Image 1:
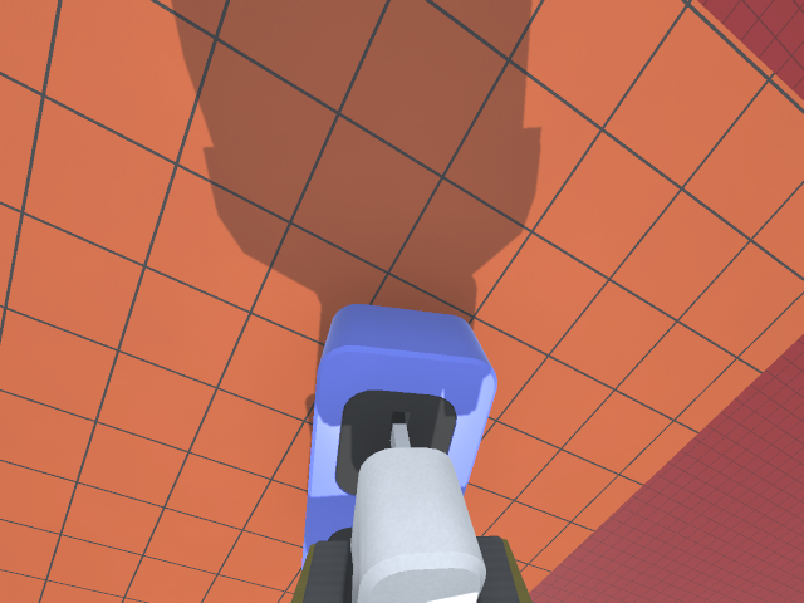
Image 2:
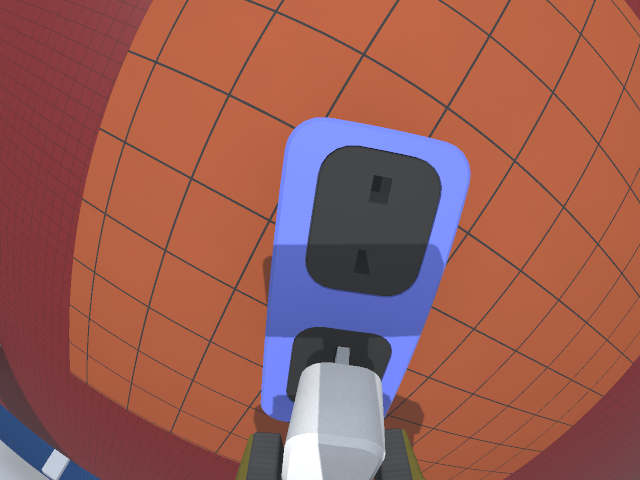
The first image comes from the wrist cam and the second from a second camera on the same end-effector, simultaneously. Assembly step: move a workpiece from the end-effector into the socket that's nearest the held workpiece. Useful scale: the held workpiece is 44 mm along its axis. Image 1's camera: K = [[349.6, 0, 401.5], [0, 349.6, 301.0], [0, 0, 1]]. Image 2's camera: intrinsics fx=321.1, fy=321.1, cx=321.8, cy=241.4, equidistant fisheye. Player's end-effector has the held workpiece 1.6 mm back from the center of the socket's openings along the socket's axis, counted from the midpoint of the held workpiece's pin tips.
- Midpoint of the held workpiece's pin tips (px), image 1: (393, 458)
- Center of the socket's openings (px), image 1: (394, 449)
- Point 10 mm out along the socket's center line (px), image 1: (395, 476)
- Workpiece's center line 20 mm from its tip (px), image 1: (401, 519)
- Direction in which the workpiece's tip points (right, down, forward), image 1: [-0.12, -0.38, 0.92]
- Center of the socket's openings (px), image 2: (336, 375)
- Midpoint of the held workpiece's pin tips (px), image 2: (337, 375)
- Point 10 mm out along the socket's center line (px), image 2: (336, 395)
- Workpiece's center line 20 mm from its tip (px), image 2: (333, 417)
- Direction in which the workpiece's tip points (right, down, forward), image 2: [0.10, -0.36, 0.93]
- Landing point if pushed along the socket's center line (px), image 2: (337, 372)
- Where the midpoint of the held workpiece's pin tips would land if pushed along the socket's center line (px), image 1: (393, 454)
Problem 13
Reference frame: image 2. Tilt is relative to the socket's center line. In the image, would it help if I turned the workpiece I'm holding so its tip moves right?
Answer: No
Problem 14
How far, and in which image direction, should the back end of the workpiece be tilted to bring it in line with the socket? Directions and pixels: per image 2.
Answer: 4° to the right
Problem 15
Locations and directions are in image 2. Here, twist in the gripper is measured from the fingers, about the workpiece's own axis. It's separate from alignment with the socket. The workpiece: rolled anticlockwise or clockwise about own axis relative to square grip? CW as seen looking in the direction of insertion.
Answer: Clockwise
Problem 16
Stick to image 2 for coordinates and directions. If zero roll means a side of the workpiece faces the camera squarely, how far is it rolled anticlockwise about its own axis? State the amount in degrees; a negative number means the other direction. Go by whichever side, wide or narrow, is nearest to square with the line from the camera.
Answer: -5
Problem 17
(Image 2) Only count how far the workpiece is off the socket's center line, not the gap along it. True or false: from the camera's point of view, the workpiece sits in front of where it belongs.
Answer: True
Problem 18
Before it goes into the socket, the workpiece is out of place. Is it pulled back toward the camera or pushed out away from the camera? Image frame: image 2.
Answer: Pulled back
